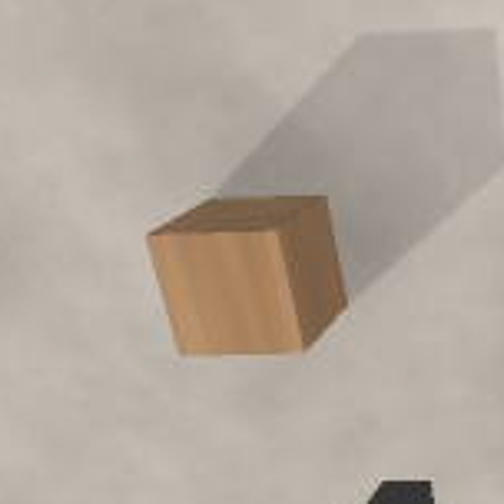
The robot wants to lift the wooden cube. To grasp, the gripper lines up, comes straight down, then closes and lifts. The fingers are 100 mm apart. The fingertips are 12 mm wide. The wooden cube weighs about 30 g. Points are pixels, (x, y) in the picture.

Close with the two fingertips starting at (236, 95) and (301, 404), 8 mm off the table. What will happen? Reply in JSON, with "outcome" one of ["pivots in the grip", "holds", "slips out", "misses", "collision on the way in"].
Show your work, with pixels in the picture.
Way in: clear.
The fingers overlap it by 28 mm from their tips.
Width at the pads: 36 mm
Once gripped, the pads press on it head-on.
Weight: about 30 g
Center of mass: (255, 273), 1 mm horizontally from the middle of where it's gripped
The pads can hold that.
Answer: {"outcome": "holds"}
